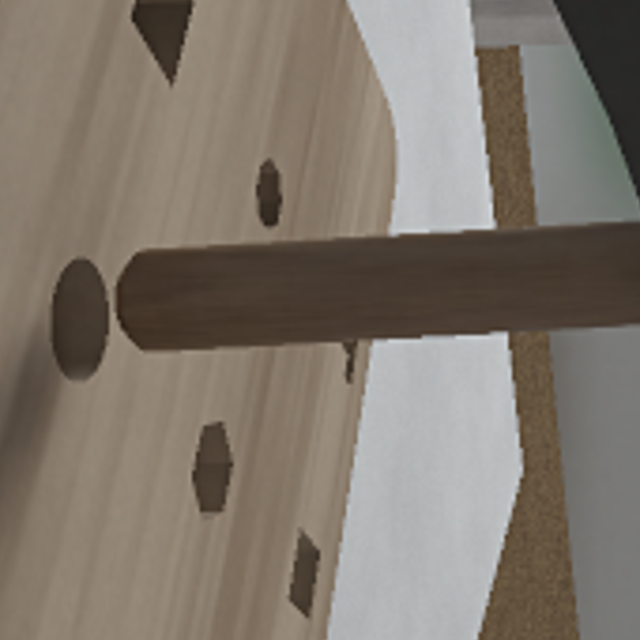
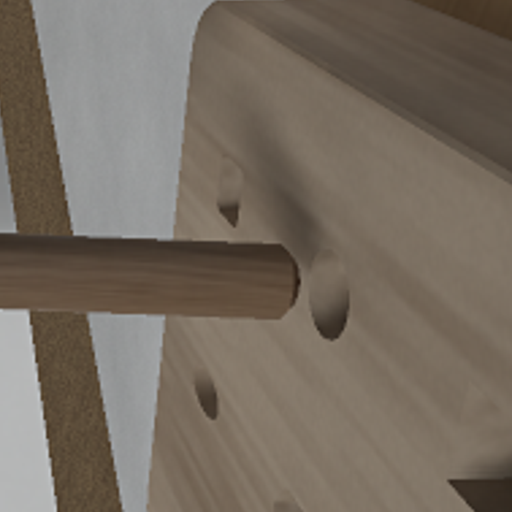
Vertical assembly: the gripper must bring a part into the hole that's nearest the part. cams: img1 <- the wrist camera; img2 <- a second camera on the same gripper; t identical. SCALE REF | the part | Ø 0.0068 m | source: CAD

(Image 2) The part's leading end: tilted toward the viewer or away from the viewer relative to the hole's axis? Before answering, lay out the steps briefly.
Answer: Leading end at (287, 282)
20 mm back along its center line: (64, 273)
If it were straight, that would be at (62, 288)
The difference has a component of 1.9 px toward the viewer
At about 2.27 px/mm, that's 1.9 / 2.27 = 0.8 mm
Its back end leans asin(0.8 / 20) = 2° that way, so its leading end points away from the viewer
Final answer: Away
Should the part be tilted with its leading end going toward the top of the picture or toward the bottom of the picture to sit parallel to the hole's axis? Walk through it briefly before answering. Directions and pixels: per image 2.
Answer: Leading end at (287, 282)
20 mm back along its center line: (64, 273)
If it were straight, that would be at (62, 288)
The difference has a component of 14.4 px toward the top of the picture
At about 11.22 px/mm, that's 14.4 / 11.22 = 1.3 mm
Its back end leans asin(1.3 / 20) = 4° that way, so its leading end points toward the bottom of the picture
Final answer: Up
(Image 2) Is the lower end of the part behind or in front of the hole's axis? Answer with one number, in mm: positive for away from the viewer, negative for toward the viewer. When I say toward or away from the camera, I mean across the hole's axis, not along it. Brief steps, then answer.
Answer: Image 2: leading end at (287, 282), hole at (327, 294)
Image 1: leading end at (133, 301), hole at (81, 320)
Let g be the gap along the axis, d the offset away from image 2's camera, and s the offset downward in image 2
s ≈ -1.2 mm
In image 2 it looks 3.2 mm out along the axis: 0.92 g + 0.4 d = 3.2
In image 1 it looks -1.2 mm across the axis (down is positive): 1.0 d + 0.03 s = -1.2
Solving: g = 4.0 mm, d = -1.2 mm
Final answer: -1.2
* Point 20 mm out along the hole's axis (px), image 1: (381, 316)
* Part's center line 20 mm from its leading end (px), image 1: (431, 284)
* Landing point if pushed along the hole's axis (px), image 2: (332, 280)
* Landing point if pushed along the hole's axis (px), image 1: (72, 302)
